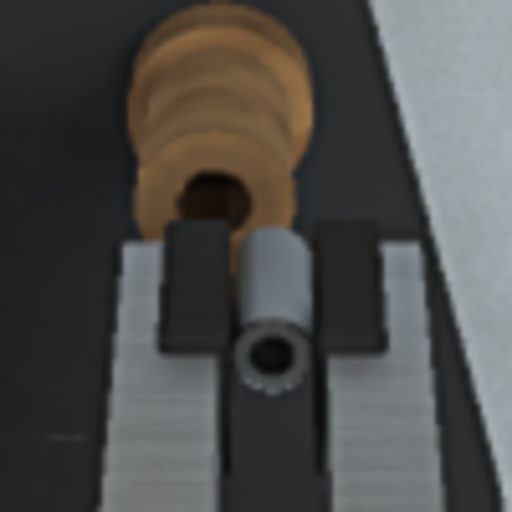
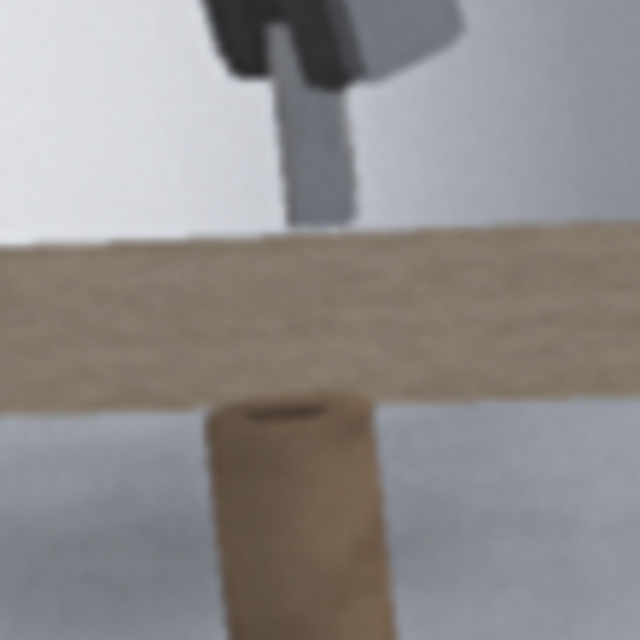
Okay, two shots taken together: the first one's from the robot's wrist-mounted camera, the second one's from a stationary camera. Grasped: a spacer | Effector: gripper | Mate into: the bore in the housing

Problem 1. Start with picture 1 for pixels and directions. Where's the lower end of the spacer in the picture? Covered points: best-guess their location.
(272, 261)
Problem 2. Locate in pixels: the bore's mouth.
(214, 206)
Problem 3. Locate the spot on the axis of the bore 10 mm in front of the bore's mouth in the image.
(211, 253)
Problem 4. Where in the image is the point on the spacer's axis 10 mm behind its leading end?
(272, 315)
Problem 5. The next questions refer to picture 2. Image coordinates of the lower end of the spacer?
(323, 222)
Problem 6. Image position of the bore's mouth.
(288, 411)
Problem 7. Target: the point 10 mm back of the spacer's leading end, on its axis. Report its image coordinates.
(310, 100)
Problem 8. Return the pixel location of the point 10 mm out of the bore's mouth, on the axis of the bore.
(275, 292)
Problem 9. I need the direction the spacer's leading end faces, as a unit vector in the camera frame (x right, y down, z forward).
[0.08, 0.98, 0.20]
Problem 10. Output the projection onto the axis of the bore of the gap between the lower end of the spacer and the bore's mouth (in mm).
16.0
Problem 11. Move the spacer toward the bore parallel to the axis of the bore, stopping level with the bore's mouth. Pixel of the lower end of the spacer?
(343, 413)
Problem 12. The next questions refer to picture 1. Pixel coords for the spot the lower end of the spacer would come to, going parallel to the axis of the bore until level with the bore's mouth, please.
(272, 185)
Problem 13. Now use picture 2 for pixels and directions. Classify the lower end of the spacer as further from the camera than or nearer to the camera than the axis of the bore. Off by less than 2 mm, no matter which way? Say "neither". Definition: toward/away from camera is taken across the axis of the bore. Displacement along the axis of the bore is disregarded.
Nearer
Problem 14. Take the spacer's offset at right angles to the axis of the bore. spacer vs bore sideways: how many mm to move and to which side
4.5 mm, left
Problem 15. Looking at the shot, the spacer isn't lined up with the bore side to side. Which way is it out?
Right
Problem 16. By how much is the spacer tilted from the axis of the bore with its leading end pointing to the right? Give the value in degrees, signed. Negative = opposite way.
0
